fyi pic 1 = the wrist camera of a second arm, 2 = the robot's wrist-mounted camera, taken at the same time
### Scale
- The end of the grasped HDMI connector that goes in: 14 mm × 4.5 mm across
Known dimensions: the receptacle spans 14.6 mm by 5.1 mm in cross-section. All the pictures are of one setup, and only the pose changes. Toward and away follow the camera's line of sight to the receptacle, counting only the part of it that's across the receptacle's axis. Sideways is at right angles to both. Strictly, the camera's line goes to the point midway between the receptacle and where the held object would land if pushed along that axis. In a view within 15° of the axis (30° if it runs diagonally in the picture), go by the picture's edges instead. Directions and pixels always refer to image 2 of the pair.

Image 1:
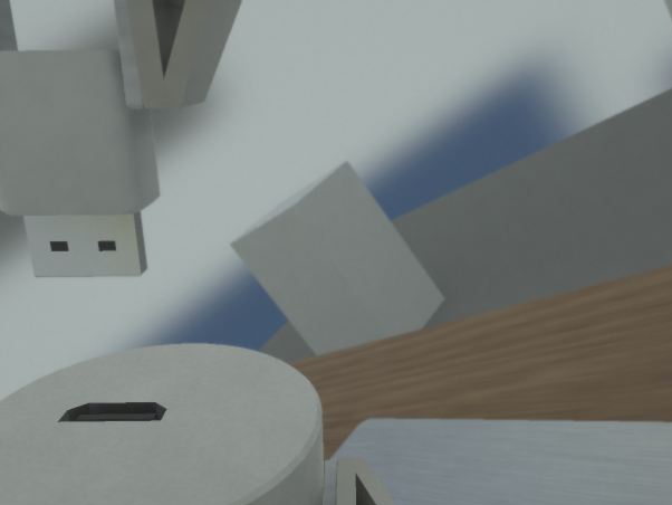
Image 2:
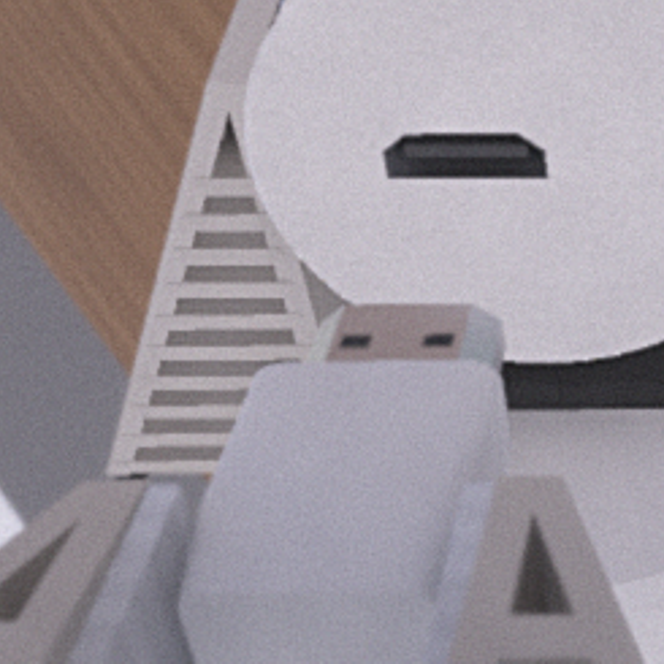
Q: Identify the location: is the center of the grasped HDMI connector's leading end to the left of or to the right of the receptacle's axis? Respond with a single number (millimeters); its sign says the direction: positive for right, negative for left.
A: 0
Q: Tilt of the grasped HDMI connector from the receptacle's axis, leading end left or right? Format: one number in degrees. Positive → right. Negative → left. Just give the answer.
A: 0

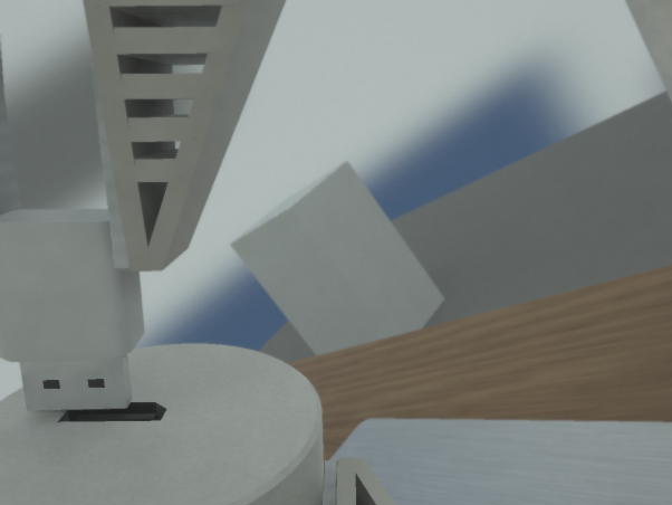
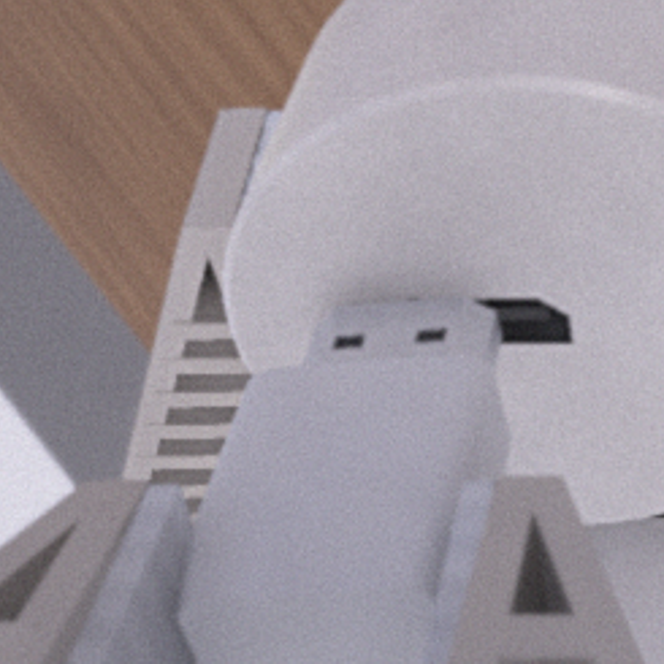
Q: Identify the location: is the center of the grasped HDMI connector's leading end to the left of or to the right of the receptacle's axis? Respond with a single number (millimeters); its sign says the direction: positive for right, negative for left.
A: -5
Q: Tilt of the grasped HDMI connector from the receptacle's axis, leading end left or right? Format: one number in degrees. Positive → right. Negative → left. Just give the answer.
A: 0

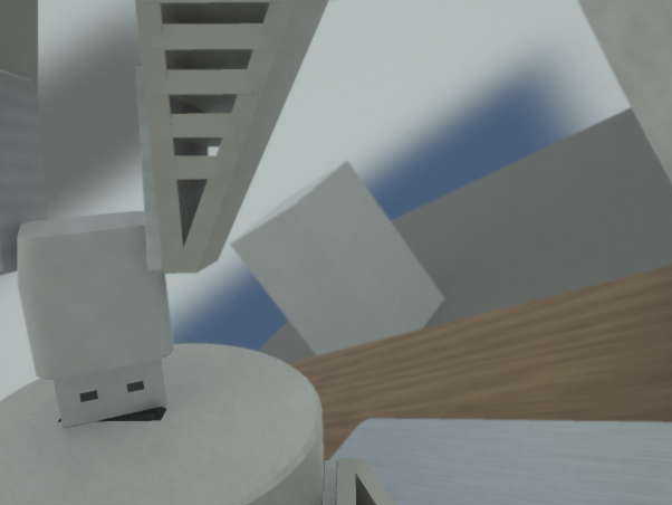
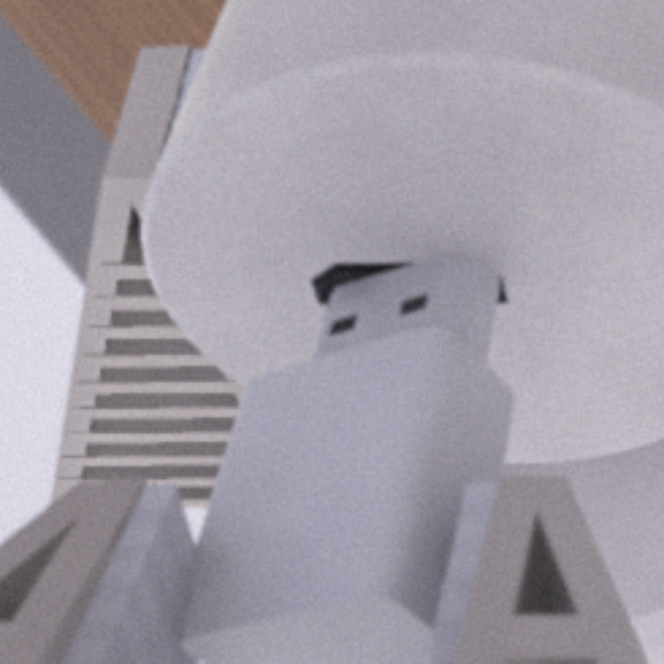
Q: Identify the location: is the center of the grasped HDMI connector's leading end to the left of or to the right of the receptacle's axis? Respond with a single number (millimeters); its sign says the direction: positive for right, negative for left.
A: 0
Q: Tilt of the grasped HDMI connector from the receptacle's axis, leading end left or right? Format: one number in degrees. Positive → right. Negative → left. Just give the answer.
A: 0

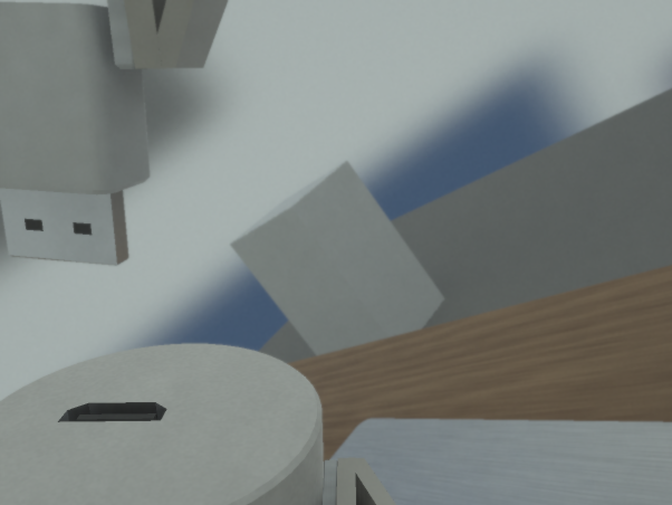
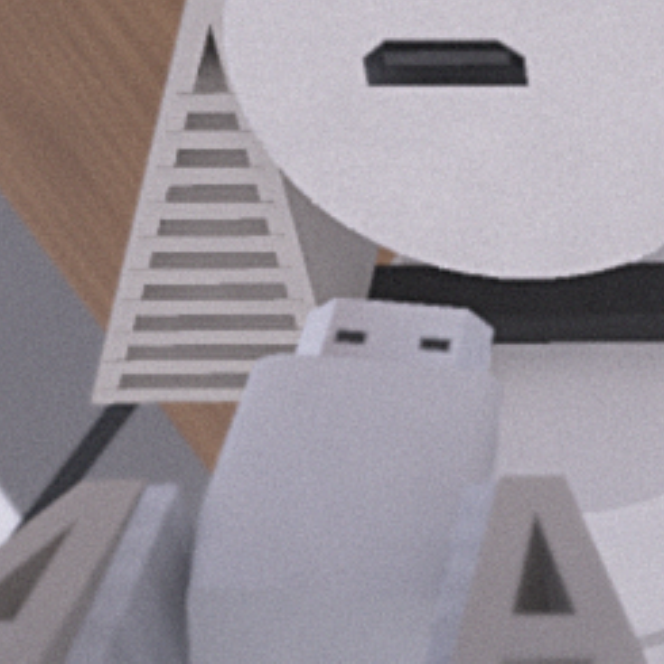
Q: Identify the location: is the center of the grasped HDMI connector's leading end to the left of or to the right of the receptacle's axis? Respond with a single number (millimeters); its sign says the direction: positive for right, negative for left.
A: 3
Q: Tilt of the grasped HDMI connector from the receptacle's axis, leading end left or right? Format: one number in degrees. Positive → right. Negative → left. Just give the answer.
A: -2

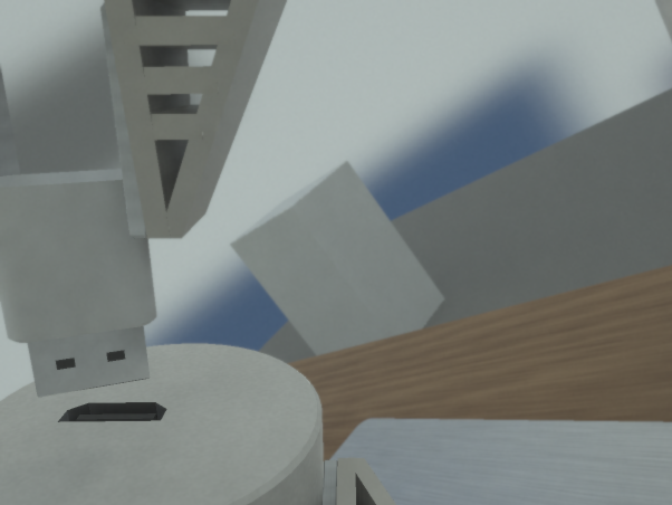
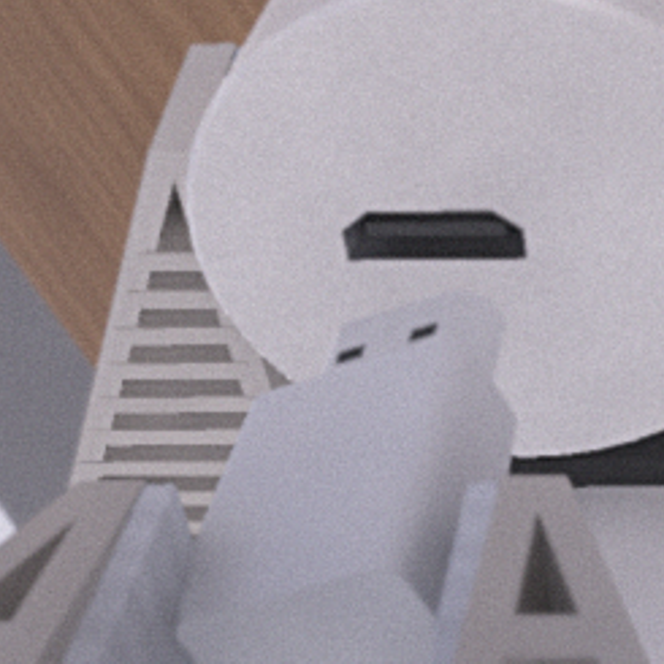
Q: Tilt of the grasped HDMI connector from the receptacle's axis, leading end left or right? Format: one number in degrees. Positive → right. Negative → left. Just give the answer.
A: 0

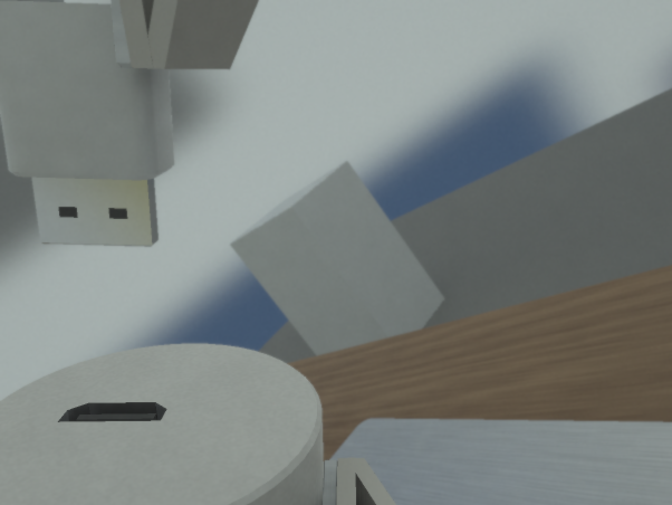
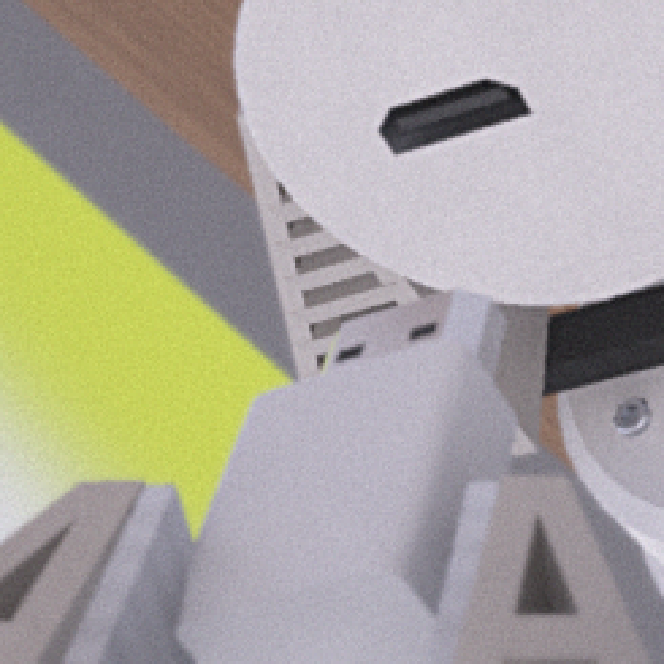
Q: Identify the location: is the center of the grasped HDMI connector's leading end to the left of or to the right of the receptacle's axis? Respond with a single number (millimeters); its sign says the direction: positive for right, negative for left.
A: 3
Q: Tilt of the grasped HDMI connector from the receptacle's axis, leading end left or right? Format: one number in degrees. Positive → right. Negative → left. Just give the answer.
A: -2
